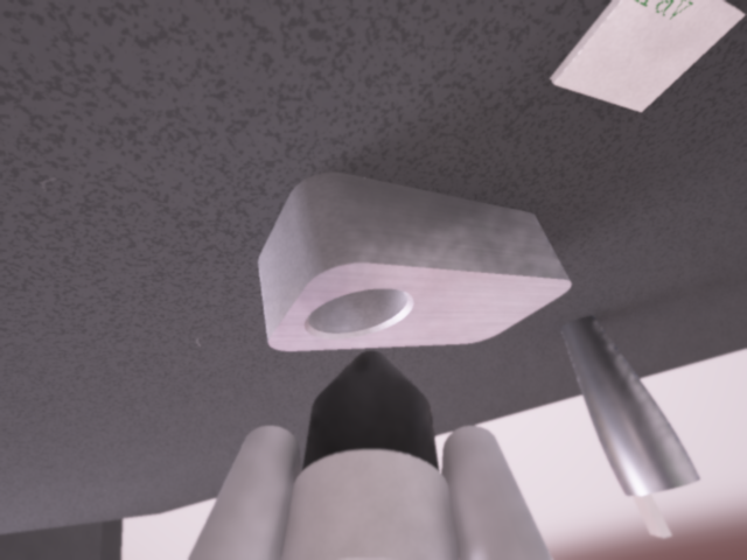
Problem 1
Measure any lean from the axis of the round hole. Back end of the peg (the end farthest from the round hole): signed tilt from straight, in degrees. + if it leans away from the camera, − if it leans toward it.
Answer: -29°
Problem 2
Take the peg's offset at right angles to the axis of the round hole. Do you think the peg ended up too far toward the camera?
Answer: No
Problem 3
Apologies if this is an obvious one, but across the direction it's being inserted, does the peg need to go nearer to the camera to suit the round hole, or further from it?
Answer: nearer
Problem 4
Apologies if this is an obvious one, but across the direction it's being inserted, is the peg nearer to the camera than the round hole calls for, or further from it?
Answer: further
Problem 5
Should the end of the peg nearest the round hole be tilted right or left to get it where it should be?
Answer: left
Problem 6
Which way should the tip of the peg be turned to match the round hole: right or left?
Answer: Left
